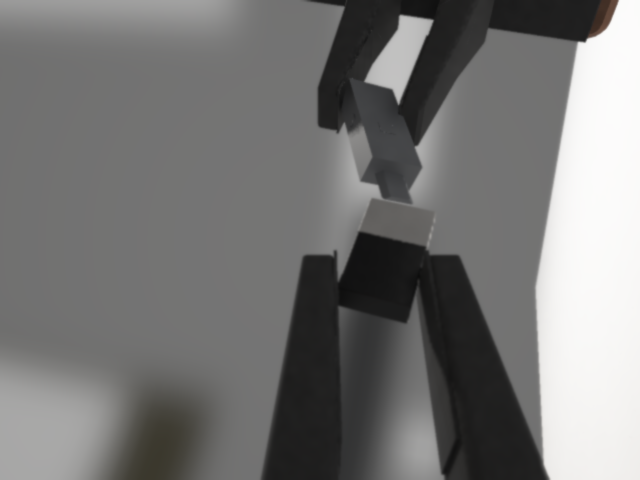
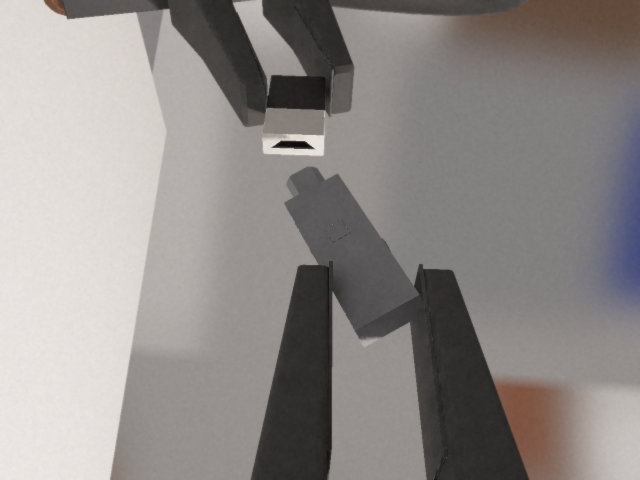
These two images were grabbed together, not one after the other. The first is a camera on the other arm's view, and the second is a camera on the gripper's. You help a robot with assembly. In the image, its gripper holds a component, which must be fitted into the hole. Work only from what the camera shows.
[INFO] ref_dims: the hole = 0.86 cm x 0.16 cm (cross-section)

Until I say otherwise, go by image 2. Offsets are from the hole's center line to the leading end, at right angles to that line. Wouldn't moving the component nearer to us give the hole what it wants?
Yes
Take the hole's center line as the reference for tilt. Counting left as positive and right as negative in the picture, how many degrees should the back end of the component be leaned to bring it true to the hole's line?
25°
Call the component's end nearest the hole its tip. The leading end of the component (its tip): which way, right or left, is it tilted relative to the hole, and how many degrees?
Left, 25°
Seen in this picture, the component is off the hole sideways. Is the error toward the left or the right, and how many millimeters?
Toward the right, 1.8 mm
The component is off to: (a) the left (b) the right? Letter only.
b
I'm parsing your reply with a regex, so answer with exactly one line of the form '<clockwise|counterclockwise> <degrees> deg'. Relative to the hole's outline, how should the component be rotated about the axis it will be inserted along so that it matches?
clockwise 19 deg
